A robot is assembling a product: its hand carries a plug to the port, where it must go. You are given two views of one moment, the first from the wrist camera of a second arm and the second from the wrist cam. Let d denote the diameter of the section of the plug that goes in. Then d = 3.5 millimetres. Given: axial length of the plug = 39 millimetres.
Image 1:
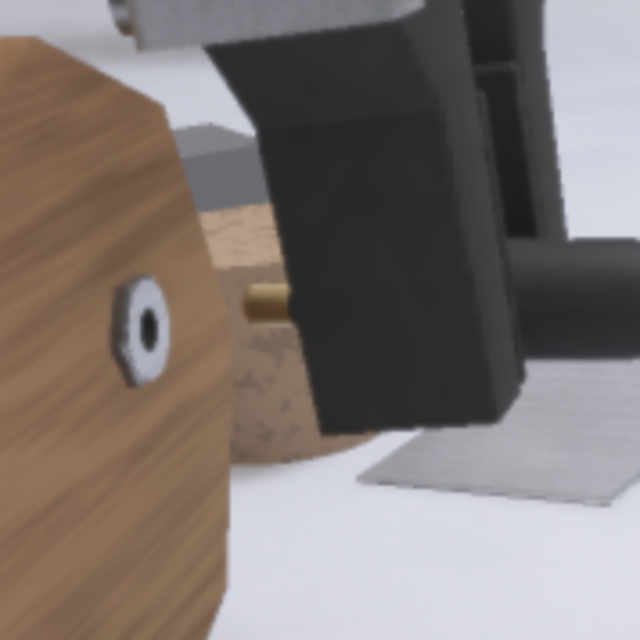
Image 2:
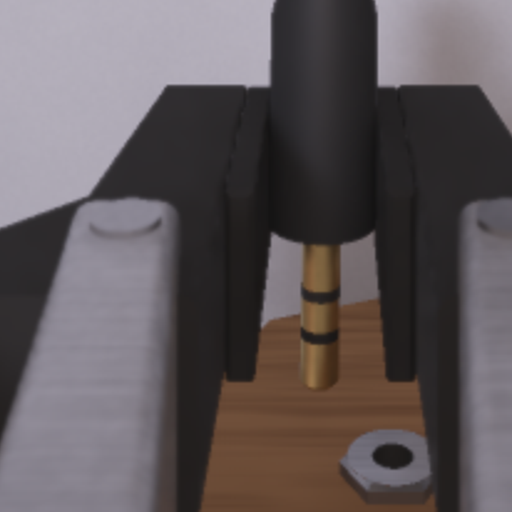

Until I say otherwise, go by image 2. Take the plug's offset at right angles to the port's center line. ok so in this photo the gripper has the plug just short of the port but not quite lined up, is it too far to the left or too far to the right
too far to the left
